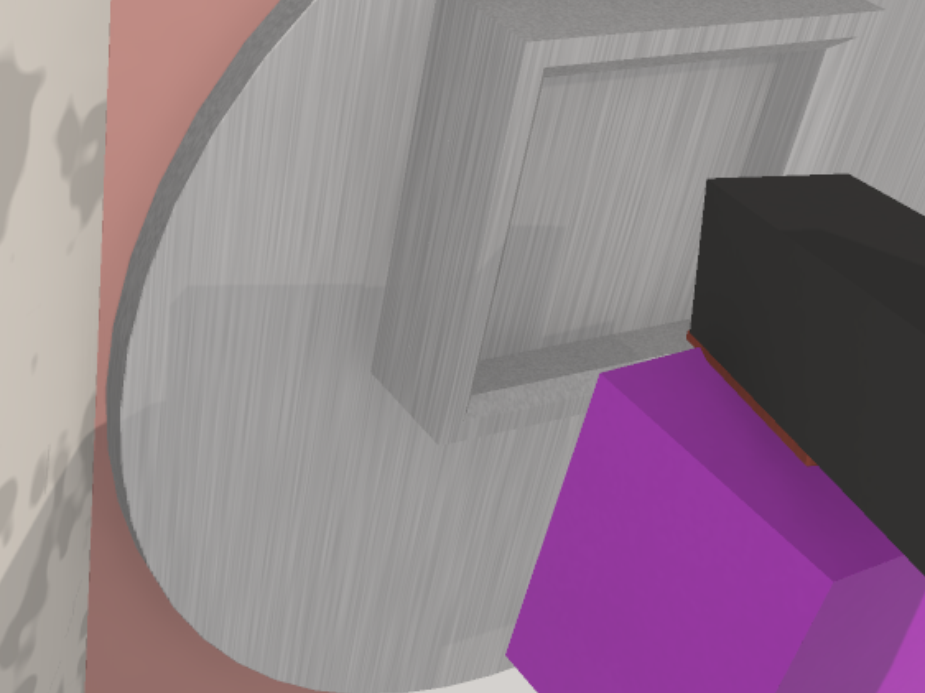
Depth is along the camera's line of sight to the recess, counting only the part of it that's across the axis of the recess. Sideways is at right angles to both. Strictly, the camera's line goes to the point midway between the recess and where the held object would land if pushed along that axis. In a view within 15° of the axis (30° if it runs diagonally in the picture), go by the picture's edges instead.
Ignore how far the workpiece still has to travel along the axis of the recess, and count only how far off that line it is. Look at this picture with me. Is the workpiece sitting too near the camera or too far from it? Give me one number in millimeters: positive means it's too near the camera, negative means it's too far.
+7 mm

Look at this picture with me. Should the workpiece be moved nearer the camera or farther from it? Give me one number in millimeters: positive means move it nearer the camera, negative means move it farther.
-7 mm

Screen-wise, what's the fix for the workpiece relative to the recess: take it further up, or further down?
Take it further up on the screen.

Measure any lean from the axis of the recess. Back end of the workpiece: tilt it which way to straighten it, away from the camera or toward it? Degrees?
Toward the camera, 4.2°

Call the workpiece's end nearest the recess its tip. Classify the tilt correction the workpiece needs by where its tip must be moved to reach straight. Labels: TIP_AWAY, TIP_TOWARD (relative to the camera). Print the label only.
TIP_AWAY

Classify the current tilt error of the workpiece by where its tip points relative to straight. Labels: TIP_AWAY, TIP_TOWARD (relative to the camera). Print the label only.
TIP_TOWARD
